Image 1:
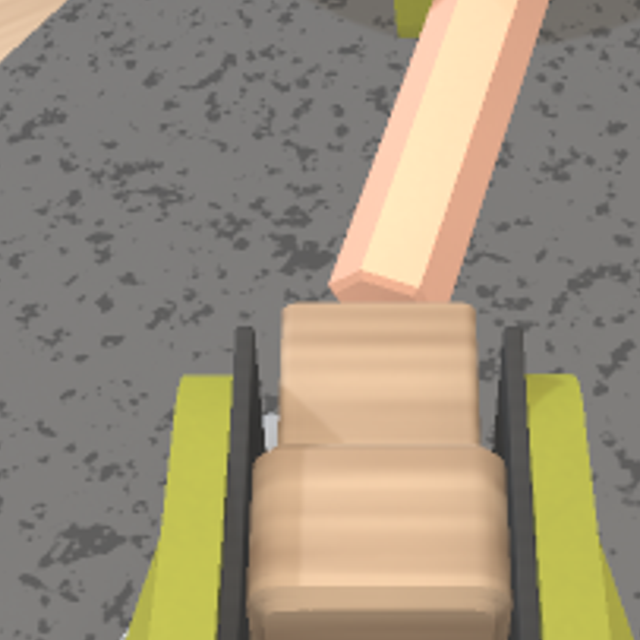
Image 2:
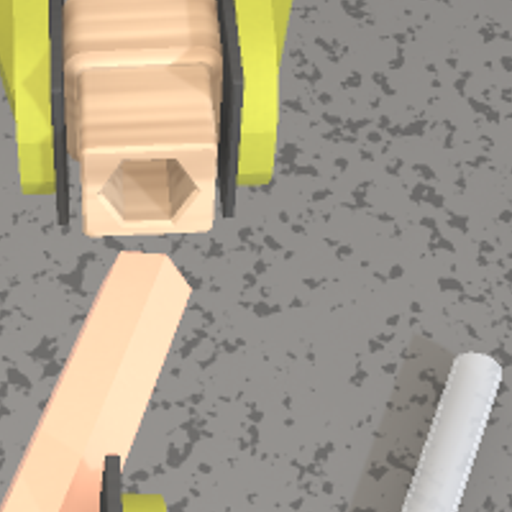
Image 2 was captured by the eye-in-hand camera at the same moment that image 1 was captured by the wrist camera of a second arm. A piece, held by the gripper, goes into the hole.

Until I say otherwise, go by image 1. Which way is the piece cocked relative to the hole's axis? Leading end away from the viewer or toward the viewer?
Away
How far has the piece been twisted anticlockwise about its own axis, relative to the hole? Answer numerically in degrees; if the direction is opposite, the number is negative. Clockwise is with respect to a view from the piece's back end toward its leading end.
6.3
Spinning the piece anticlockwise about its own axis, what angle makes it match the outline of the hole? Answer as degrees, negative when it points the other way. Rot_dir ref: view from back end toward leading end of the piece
-6.3
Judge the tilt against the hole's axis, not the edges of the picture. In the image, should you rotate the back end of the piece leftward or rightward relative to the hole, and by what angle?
Leftward, 17.3°
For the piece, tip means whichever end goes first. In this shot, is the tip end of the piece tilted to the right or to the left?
It's tilted to the left.
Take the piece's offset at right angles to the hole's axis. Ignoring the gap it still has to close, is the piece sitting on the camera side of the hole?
No
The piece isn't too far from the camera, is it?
Yes, it is.
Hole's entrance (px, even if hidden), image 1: (379,350)
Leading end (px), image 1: (383,309)
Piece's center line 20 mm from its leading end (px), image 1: (456,101)
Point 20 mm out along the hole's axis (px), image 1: (378,142)
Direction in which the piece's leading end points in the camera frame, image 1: [-0.30, 0.85, -0.43]
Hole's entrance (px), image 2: (148,194)
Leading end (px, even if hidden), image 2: (148,282)
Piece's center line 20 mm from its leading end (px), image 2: (92,414)
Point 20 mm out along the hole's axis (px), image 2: (158,345)
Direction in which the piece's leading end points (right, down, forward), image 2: [0.31, -0.69, 0.65]
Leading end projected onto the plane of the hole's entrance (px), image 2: (144,229)
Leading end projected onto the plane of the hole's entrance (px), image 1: (383,389)
